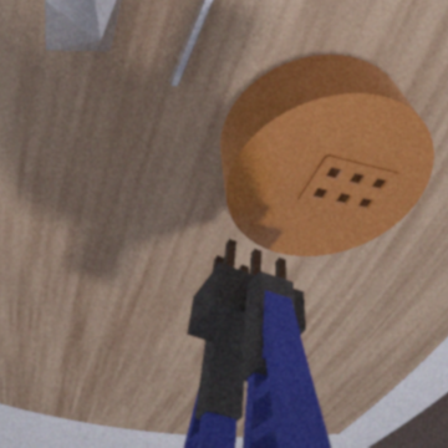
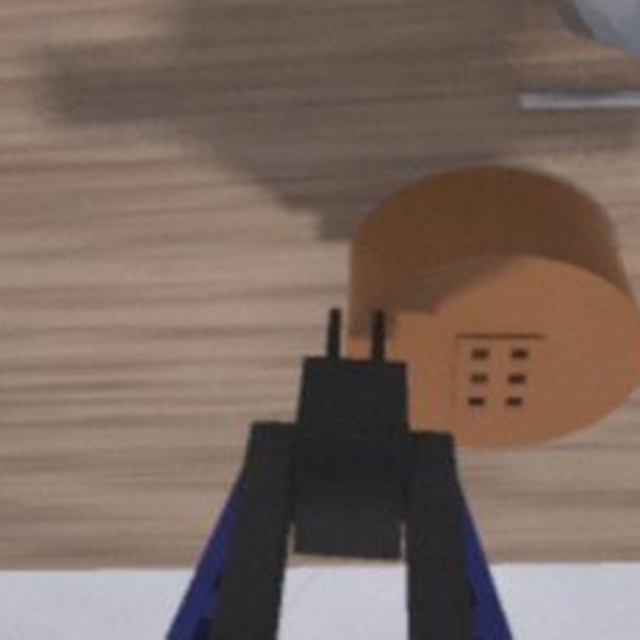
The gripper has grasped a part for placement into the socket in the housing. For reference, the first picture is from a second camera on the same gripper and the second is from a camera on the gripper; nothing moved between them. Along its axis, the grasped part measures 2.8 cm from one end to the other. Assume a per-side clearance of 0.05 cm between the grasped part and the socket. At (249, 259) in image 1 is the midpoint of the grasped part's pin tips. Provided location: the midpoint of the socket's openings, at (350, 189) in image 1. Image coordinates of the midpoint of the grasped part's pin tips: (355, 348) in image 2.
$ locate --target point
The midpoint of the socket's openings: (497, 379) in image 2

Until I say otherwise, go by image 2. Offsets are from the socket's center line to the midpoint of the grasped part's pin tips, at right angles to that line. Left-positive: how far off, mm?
27.7 mm
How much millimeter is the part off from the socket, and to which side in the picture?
27.7 mm to the left
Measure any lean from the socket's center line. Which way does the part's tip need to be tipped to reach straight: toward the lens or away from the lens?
Toward the lens, by 10°.
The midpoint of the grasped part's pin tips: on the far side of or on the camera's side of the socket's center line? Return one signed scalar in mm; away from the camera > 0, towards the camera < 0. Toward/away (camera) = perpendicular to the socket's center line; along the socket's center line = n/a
-21.7
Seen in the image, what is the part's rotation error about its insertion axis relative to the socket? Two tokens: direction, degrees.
clockwise 3
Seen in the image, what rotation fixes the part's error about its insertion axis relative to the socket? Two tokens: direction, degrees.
anticlockwise 3
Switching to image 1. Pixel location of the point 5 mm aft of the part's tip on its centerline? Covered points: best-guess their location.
(249, 272)
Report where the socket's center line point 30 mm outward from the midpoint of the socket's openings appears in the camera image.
(383, 265)
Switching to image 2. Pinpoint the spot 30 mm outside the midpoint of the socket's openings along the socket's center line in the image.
(525, 555)
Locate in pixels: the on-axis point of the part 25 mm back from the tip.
(349, 482)
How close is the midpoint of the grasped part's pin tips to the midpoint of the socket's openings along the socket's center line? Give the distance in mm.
7.0 mm
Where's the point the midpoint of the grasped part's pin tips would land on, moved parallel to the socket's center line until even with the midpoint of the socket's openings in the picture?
(356, 314)
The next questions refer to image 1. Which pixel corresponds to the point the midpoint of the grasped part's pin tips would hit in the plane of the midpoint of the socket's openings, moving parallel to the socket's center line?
(247, 243)
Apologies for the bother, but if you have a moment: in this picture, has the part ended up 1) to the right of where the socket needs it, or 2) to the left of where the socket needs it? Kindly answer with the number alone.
2
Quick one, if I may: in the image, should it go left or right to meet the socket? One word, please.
right
